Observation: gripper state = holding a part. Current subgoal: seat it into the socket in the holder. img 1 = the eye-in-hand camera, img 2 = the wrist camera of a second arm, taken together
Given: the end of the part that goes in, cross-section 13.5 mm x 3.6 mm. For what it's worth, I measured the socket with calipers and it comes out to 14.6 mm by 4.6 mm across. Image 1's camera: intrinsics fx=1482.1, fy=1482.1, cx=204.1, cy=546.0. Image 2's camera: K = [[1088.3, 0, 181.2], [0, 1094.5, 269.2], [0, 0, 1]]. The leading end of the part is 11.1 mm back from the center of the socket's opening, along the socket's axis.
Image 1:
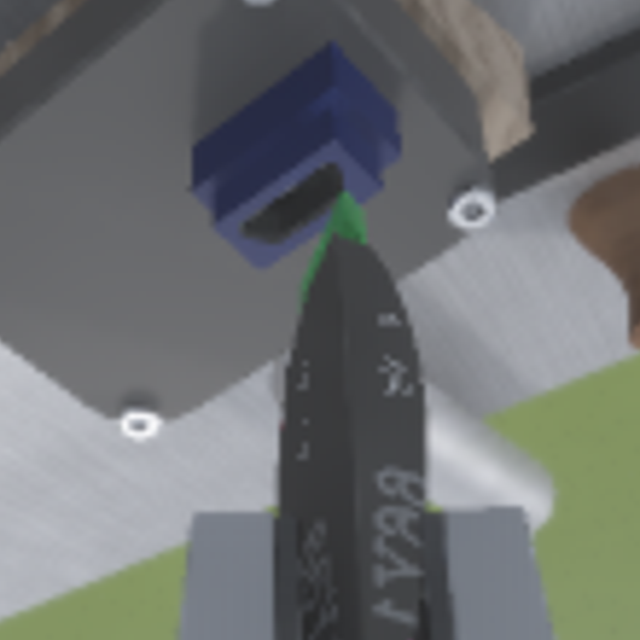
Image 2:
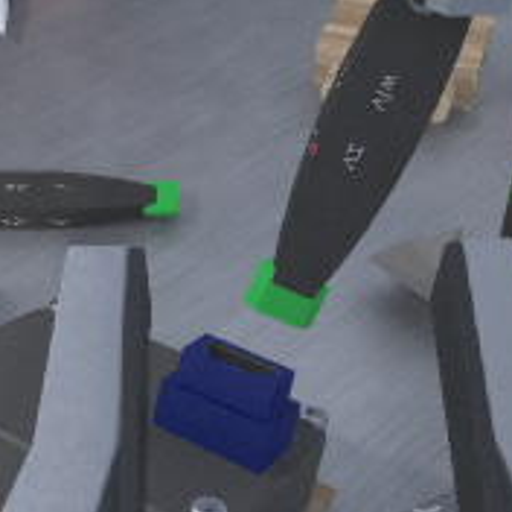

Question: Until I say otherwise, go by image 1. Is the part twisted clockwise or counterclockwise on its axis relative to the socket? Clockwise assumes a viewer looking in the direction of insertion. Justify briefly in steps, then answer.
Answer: Across its leading end, its midline runs from (321, 237) to (347, 247)
Matched to the socket, that would run from (325, 232) to (343, 252)
So it's rolled about 28° counterclockwise
Answer: counterclockwise
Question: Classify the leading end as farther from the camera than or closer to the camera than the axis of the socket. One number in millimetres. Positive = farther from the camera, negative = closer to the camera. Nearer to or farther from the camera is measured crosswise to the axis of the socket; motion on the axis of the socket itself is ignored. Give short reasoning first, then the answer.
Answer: Image 1: leading end at (334, 242), socket at (296, 208)
Image 2: leading end at (277, 317), socket at (238, 359)
Let g be the gap along the axis, d the offset away from image 1's camera, and s the offset to the right in image 1
s ≈ 4.4 mm
In image 1 it looks 4.1 mm out along the axis: 0.61 g + 0.79 d - 0.02 s = 4.1
In image 2 it looks 9.1 mm out along the axis: 0.9 g - 0.23 d - 0.37 s = 9.1
Solving: g = 11.1 mm, d = -3.3 mm
Answer: -3.3
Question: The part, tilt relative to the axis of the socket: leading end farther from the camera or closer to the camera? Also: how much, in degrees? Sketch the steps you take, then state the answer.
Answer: If it were straight, the part would be seen about 39° from end-on
It's seen about 25° from end-on
Its tail end leans 39 - 25 = 14° closer to the camera, so its leading end points farther from the camera
Answer: 14 degrees farther
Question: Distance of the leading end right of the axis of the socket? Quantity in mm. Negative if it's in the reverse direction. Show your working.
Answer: Leading end at (334, 242), socket at (296, 208)
Gap along the axis ≈ 11.1 mm
Pushed straight in, it lands at (331, 184)
Its miss has a component of 35.8 px right
Scale that way ≈ 8.15 px/mm
Offset = 35.8 / 8.15 = 4.4 mm
Answer: 4.4
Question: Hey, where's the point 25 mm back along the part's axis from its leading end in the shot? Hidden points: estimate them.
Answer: (341, 346)
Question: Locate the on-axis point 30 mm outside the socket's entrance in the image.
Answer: (302, 377)
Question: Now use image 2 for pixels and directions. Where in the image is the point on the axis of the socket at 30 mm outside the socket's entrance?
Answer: (273, 210)
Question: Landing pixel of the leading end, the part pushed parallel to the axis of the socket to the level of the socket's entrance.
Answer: (264, 370)
